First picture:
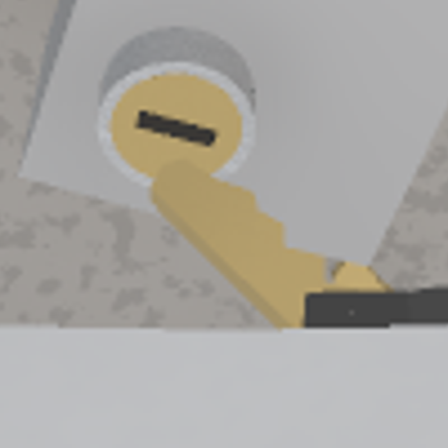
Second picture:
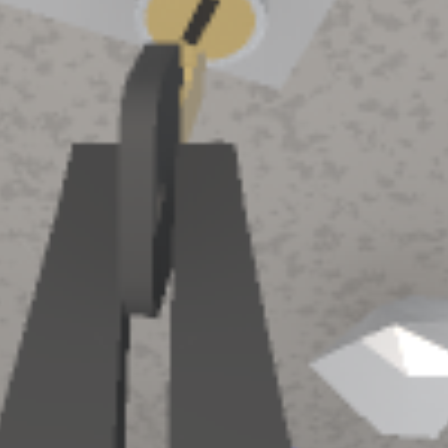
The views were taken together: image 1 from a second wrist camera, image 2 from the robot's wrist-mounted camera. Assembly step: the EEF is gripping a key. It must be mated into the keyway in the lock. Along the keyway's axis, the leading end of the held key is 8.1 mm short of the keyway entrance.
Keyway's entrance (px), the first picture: (176, 128)
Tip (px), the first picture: (174, 169)
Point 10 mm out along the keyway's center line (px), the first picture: (174, 179)
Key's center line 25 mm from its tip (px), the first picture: (298, 284)
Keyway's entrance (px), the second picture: (200, 20)
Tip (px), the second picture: (197, 61)
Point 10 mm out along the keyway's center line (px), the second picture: (196, 71)
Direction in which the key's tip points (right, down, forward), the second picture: [0.07, -0.33, 0.94]
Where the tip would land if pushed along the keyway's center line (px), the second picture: (200, 20)
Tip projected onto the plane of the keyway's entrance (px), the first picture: (176, 128)
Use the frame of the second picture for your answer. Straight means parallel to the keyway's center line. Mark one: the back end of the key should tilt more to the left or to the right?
right
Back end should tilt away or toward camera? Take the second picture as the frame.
away
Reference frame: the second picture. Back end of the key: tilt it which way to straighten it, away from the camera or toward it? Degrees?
Away from the camera, 29°
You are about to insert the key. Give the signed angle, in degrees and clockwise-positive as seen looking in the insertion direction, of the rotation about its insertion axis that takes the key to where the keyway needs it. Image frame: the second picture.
+22°
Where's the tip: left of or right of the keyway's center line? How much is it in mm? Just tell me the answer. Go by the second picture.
0.0 mm
